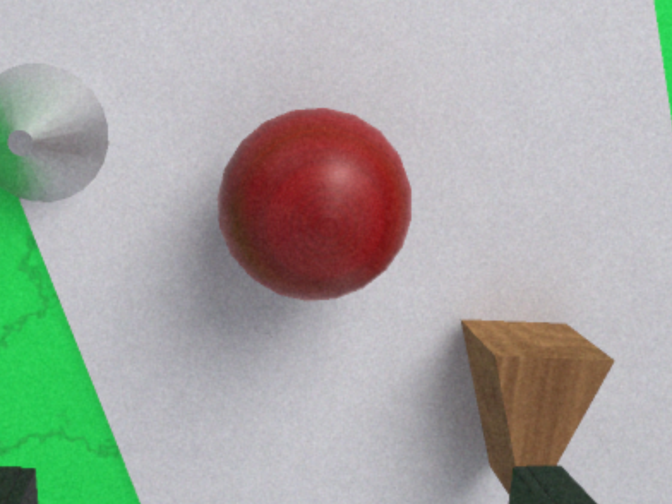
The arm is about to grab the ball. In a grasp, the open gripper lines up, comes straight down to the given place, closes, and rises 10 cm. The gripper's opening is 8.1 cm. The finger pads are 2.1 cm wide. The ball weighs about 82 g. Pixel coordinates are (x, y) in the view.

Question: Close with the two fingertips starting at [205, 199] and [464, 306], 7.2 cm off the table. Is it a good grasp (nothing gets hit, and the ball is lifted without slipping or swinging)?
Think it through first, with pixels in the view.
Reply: Way in: clear.
Between the pads: nothing. They close 0.8 cm short of it.
Answer: No.
